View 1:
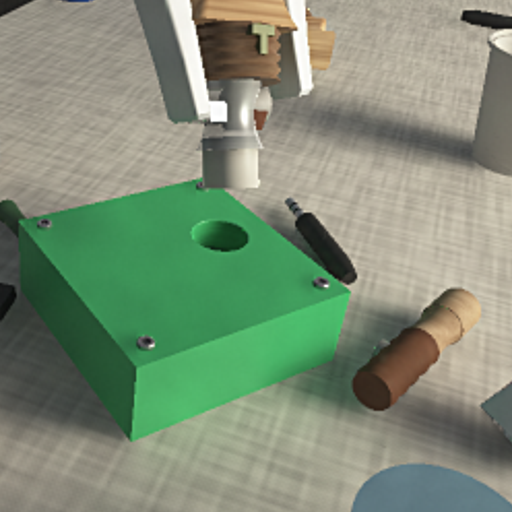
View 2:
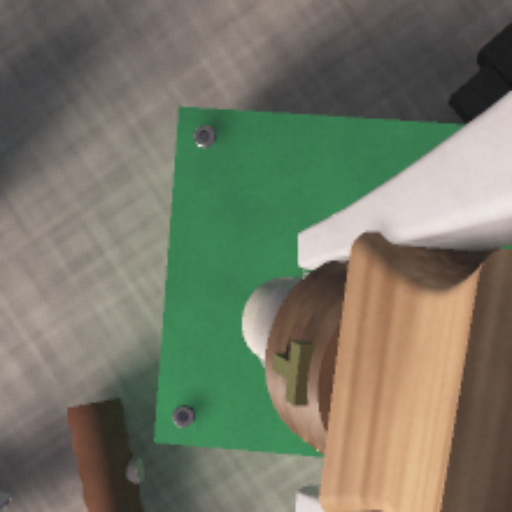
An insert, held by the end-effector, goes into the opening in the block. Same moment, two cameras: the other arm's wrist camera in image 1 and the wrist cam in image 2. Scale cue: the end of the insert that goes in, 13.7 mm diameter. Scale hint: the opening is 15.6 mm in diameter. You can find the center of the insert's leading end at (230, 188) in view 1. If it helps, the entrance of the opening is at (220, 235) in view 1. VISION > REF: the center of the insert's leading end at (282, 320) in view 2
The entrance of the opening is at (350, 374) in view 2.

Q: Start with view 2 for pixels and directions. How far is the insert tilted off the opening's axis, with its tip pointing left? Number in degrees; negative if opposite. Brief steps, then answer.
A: Tip at (282, 320)
50 mm back along its center line: (482, 410)
If it were straight, that would be at (235, 295)
The difference has a component of 249.1 px right
At about 11.02 px/mm, that's 249.1 / 11.02 = 22.6 mm
Its rear end leans asin(22.6 / 50) = 27° that way, so its tip points left
So: 27
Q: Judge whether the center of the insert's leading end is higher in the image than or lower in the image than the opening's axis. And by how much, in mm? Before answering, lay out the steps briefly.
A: Tip at (282, 320), opening at (350, 374)
Gap along the axis ≈ 22.9 mm
Pushed straight in, it lands at (292, 325)
Its miss has a component of 49.4 px toward the top of the picture
Scale that way ≈ 5.36 px/mm
Offset = 49.4 / 5.36 = 9.2 mm
So: 9.2 mm higher
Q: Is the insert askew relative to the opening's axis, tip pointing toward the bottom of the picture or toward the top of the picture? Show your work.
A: Tip at (282, 320)
50 mm back along its center line: (482, 410)
If it were straight, that would be at (235, 295)
The difference has a component of 115.7 px toward the bottom of the picture
At about 10.99 px/mm, that's 115.7 / 10.99 = 10.5 mm
Its rear end leans asin(10.5 / 50) = 12° that way, so its tip points toward the top of the picture
So: up
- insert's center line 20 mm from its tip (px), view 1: (229, 106)
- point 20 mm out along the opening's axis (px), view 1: (229, 171)
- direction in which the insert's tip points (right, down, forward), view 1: [0.03, 1.00, 0.09]
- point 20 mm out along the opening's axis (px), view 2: (351, 378)
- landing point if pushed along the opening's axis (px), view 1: (219, 264)
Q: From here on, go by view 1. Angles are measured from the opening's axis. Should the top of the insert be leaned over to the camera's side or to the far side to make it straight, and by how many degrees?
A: To the camera's side, 29 degrees.
